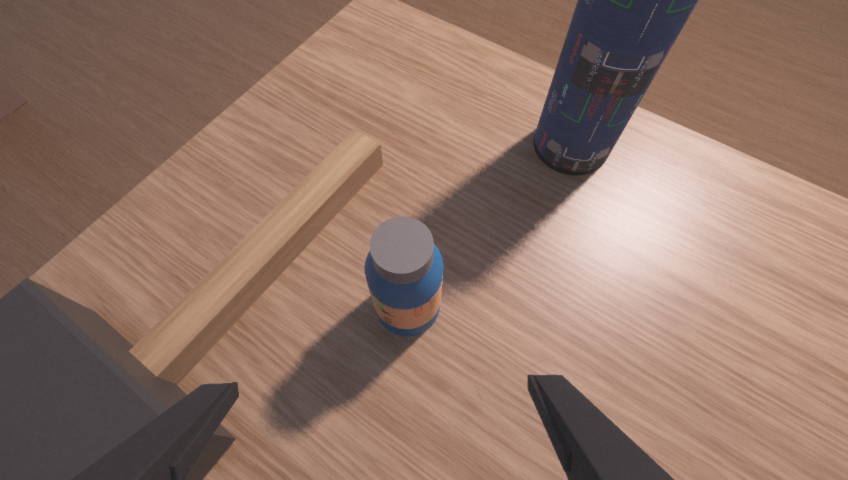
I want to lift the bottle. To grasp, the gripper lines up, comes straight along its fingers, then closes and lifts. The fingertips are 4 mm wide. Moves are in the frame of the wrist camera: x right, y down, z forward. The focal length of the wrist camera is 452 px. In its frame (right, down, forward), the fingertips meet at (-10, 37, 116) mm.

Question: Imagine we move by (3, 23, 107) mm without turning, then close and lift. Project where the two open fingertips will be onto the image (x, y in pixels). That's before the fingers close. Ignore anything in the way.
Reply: (333, 363) and (484, 360)

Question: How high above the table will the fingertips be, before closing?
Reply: 29 mm

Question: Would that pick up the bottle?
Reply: No

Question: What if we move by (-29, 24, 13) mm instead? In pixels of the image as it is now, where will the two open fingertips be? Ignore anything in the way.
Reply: (153, 456) and (413, 449)
